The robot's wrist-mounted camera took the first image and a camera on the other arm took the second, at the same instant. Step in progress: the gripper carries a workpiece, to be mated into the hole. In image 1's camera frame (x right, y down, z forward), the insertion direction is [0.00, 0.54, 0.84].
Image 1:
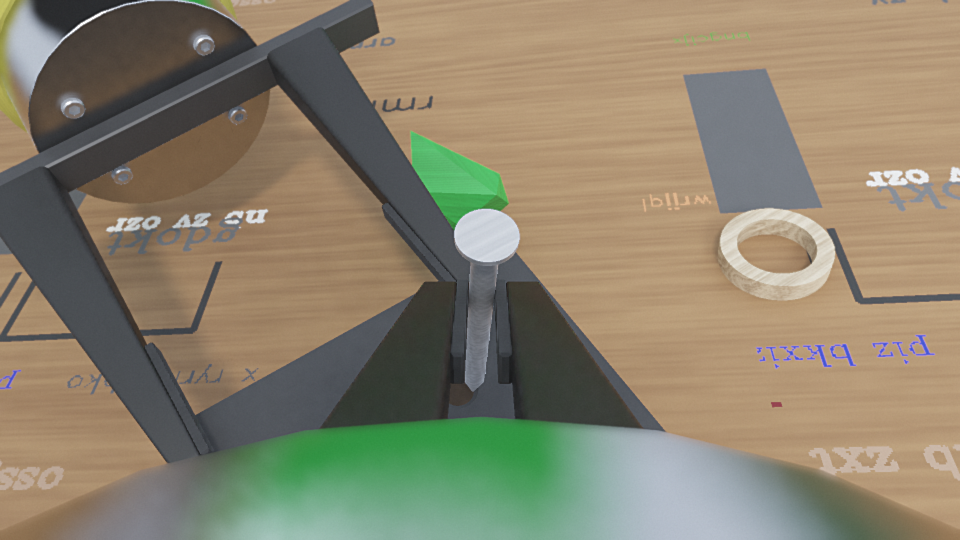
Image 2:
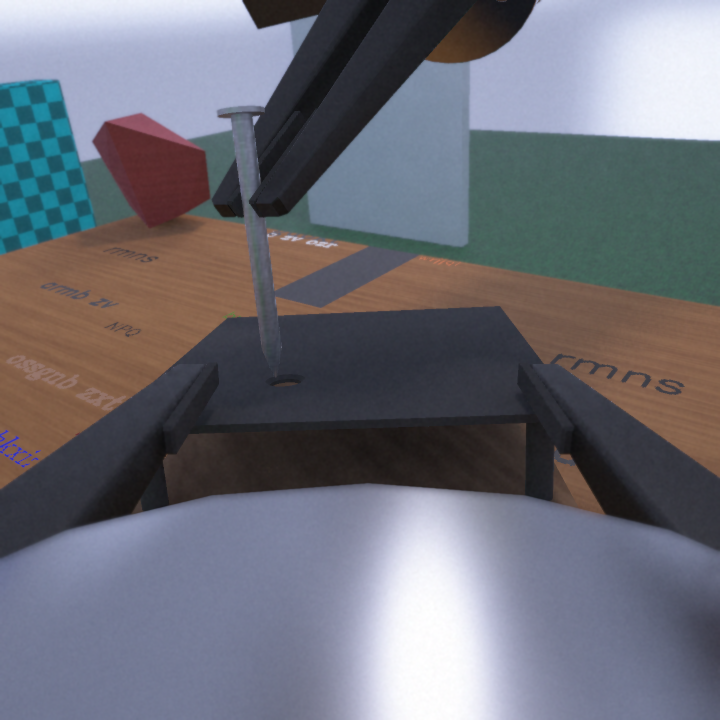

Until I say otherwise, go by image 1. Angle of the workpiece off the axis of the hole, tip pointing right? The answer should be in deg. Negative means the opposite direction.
-2.7
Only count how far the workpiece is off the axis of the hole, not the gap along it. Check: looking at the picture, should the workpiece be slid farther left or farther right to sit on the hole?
Farther left
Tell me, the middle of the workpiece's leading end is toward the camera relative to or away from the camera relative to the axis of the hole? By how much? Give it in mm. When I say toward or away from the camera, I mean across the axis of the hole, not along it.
0.4 mm toward
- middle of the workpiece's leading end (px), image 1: (472, 390)
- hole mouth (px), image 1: (457, 389)
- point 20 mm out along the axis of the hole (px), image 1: (454, 343)
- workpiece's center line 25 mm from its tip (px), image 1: (478, 331)
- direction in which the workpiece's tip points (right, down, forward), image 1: [-0.05, 0.54, 0.84]
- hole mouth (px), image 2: (285, 380)
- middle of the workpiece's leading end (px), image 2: (275, 377)
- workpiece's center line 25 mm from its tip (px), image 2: (260, 258)
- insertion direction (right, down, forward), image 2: [0.05, 0.96, 0.27]
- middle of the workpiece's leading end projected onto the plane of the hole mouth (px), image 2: (275, 377)
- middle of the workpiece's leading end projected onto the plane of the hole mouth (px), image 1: (472, 390)
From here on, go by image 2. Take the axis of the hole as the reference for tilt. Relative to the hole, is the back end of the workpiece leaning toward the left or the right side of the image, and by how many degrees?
Toward the left side, 1.9 degrees
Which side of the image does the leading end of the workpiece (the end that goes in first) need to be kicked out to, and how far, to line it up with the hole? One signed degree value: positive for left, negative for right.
1.9°
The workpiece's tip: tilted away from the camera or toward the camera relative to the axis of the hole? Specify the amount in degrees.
1.9° toward
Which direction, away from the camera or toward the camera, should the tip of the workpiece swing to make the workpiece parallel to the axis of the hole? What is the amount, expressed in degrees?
1.9° away
